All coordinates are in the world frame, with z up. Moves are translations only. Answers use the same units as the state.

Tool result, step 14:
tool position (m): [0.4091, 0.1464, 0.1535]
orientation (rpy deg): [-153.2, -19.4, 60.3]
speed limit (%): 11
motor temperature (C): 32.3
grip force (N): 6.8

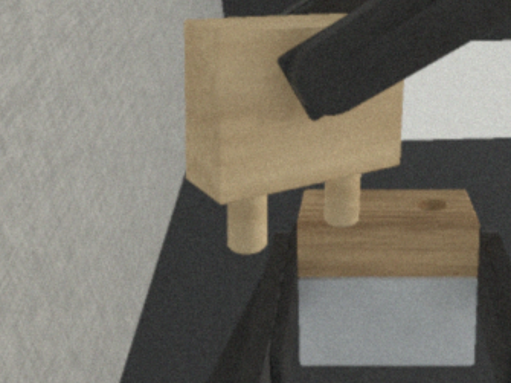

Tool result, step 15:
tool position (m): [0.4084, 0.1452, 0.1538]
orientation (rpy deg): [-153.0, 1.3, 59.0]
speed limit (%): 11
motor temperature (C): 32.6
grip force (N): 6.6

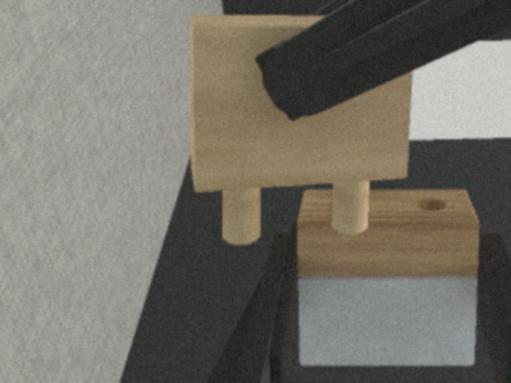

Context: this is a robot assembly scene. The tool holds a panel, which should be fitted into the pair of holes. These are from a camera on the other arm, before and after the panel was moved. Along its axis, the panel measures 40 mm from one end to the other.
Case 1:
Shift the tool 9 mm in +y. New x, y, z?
[0.4084, 0.1542, 0.1538]
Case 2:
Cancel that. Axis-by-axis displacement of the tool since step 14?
[-0.0007, -0.0012, 0.0003]
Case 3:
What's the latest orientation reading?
[-153.0, 1.3, 59.0]
